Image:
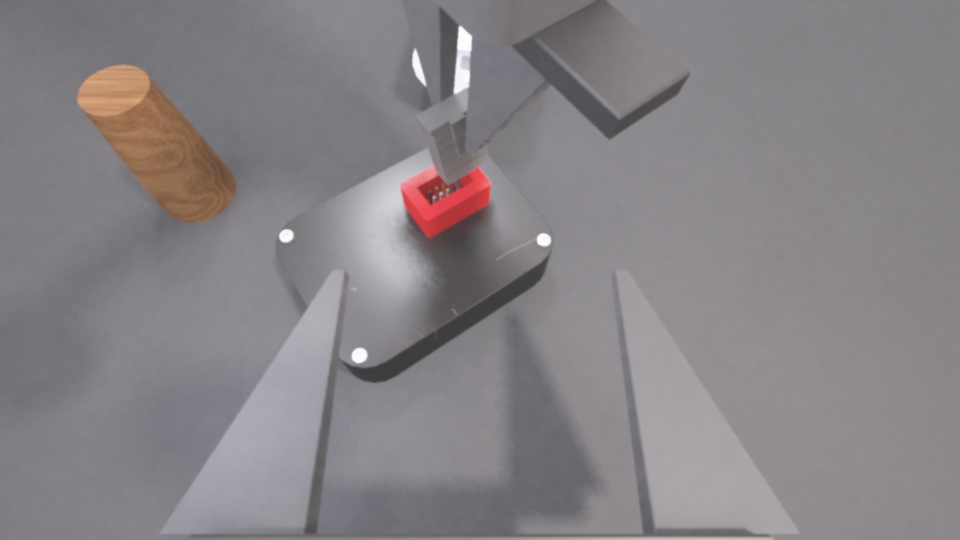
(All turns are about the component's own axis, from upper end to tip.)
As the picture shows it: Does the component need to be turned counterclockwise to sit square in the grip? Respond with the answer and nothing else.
Yes
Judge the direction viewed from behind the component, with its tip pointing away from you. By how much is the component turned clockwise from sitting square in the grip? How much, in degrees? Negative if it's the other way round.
+4
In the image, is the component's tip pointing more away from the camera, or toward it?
Away
